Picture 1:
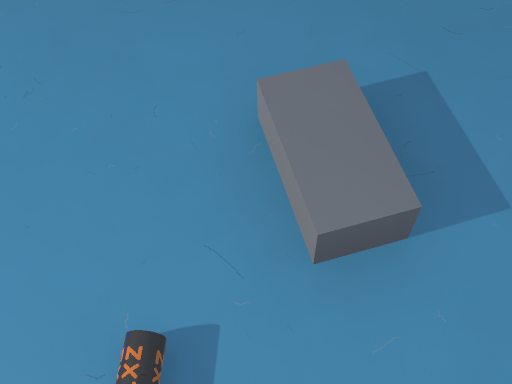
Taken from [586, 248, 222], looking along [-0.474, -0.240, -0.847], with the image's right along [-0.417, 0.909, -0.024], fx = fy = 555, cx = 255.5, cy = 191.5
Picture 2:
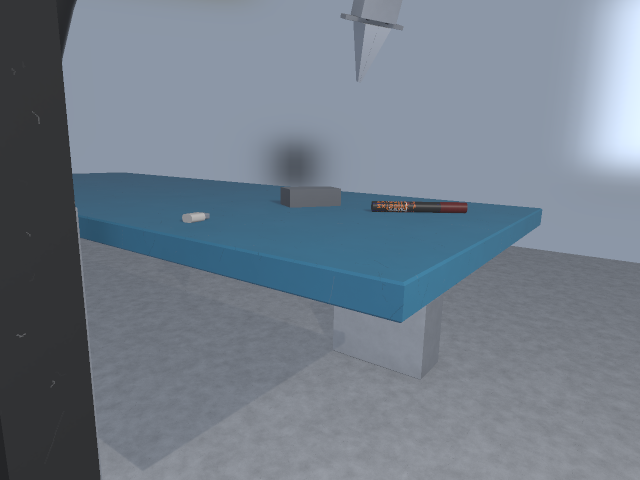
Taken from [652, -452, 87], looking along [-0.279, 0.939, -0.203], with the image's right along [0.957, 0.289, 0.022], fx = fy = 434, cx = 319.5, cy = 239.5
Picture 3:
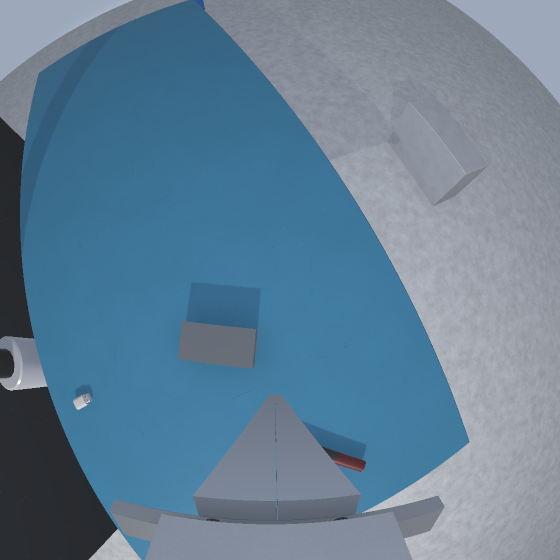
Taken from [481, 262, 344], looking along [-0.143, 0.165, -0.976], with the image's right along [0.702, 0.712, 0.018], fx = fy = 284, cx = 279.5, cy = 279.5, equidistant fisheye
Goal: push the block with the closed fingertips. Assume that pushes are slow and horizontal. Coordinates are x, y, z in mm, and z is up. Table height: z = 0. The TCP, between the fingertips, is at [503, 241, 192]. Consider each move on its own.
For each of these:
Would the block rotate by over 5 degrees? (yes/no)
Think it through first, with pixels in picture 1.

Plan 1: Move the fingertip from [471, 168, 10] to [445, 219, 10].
Center of mass: [329, 156]
Path: [211, 184] to [336, 177]
Looking along the push, its line passes 10 mm right of the center of mass.
Pushing on the right turns it counterclockwise.
Answer: yes

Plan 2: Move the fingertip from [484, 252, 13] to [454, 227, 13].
Center of mass: [329, 156]
Path: [382, 274] to [347, 196]
The line of the push goes through the center of mass.
That leaves almost no lever to turn it.
Answer: no

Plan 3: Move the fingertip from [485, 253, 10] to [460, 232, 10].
Center of mass: [329, 156]
Path: [382, 282] to [352, 214]
The line of the push goes through the center of mass.
That leaves almost no lever to turn it.
Answer: no

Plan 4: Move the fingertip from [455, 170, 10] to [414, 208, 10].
Center of mass: [329, 156]
Path: [230, 159] to [338, 122]
Looking along the push, its line passes 19 mm left of the center of mass.
Pushing on the left turns it clockwise.
Answer: yes

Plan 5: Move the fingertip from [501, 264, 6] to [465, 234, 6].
Center of mass: [329, 156]
Path: [395, 331] to [354, 229]
The line of the push goes through the center of mass.
That leaves almost no lever to turn it.
Answer: no
